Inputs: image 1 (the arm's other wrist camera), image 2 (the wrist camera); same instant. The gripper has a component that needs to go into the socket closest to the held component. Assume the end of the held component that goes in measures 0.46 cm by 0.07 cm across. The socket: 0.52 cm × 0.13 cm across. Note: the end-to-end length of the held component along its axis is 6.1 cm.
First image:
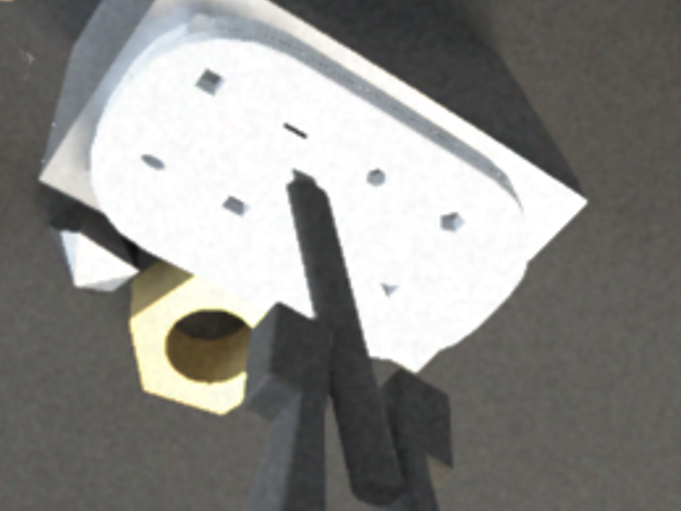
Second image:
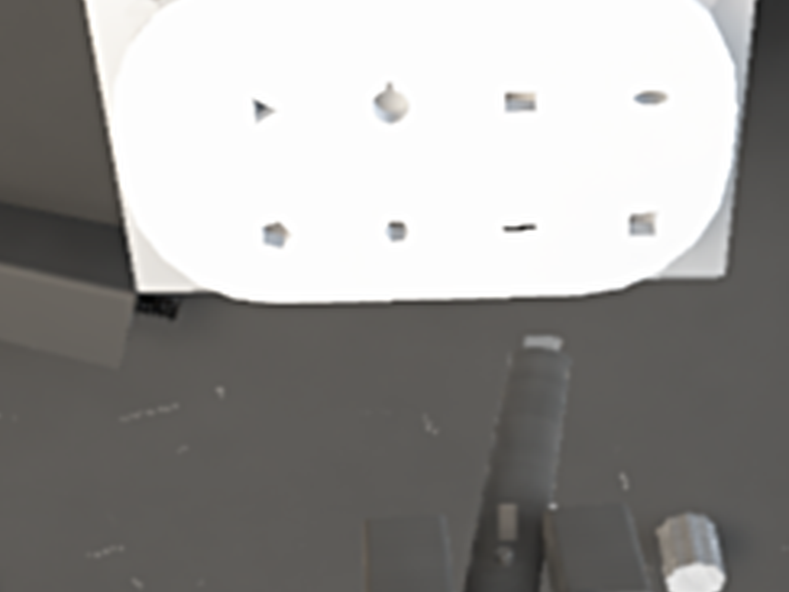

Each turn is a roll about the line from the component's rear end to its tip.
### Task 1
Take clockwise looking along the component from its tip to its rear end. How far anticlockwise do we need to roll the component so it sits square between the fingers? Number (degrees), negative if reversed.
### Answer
0

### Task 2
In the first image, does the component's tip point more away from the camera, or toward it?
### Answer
away

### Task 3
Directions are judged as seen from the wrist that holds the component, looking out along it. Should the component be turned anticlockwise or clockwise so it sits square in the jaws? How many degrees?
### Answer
0 degrees
